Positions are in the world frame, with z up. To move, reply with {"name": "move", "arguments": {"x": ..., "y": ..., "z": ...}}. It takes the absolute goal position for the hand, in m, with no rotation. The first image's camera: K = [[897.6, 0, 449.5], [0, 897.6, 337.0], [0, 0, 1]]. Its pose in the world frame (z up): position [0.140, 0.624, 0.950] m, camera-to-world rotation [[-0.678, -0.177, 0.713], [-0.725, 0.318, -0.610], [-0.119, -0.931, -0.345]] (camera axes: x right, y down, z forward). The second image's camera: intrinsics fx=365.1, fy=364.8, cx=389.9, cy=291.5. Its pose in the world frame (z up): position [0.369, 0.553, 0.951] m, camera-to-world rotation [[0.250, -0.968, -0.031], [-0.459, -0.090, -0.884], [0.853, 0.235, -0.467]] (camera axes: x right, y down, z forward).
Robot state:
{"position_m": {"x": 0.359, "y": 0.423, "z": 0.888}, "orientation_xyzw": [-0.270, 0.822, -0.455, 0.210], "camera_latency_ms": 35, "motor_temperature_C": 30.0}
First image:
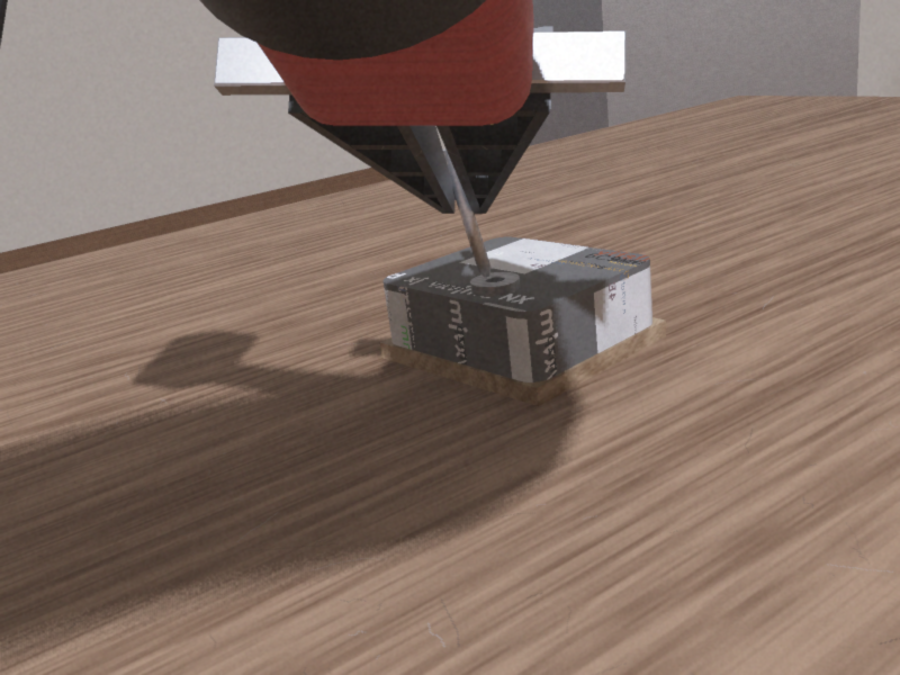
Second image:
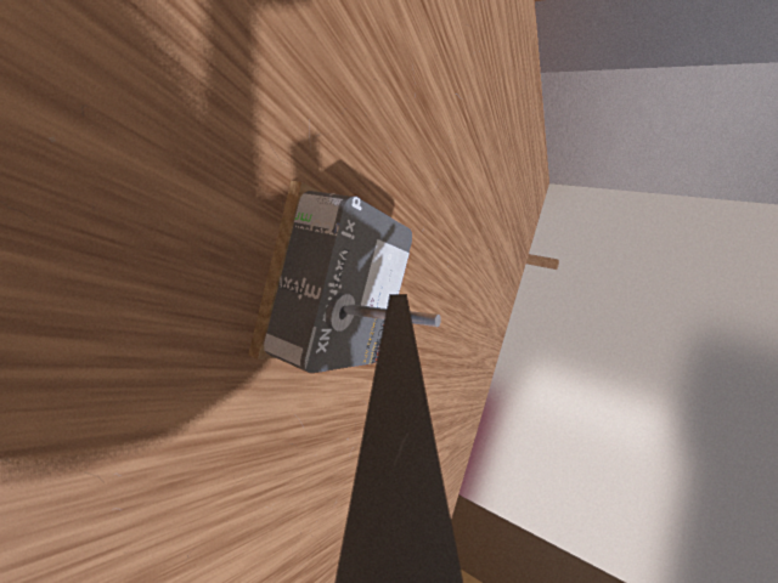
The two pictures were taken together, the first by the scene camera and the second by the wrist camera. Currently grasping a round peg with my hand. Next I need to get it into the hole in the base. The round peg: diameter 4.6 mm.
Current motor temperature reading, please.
30.0 C

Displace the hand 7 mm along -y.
{"name": "move", "arguments": {"x": 0.359, "y": 0.416, "z": 0.888}}
